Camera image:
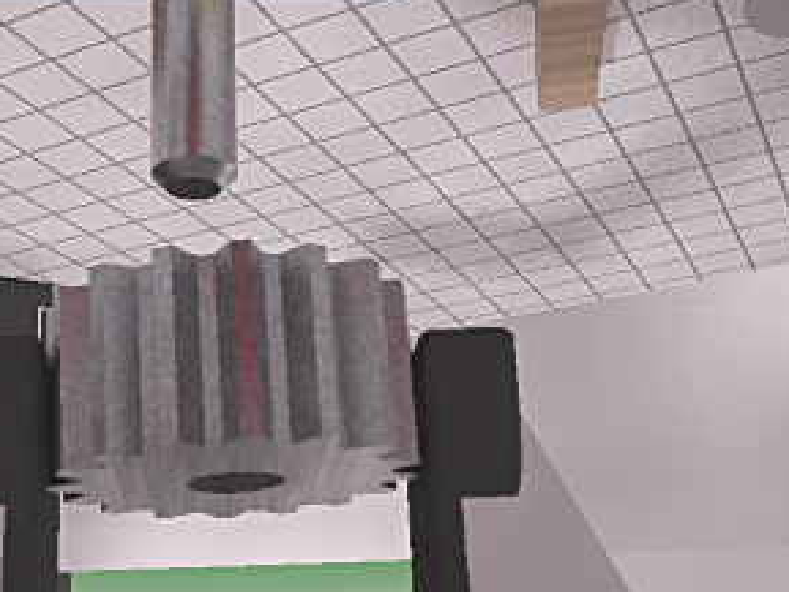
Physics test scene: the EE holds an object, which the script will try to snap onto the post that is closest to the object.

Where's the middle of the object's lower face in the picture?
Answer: (227, 310)

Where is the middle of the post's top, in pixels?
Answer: (194, 189)

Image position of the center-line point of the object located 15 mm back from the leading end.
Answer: (235, 480)

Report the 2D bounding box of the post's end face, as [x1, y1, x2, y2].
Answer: [166, 177, 221, 201]

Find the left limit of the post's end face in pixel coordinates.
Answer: (166, 189)

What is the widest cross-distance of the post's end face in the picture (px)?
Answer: 55 px

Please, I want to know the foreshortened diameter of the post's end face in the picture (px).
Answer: 24 px

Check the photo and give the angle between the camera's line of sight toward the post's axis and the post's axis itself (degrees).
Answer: 64.5°

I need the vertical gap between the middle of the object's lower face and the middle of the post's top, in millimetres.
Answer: 12.2 mm

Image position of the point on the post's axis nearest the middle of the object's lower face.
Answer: (195, 316)

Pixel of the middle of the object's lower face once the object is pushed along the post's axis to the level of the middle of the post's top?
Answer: (224, 182)

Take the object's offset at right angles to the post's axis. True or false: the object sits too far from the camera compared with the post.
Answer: False

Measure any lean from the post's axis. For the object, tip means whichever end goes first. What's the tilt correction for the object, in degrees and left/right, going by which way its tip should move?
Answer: 2.0° right

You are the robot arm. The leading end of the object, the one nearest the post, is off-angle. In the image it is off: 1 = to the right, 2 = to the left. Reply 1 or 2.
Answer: 2

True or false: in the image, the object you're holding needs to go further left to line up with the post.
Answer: True

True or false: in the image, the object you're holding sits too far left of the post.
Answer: False
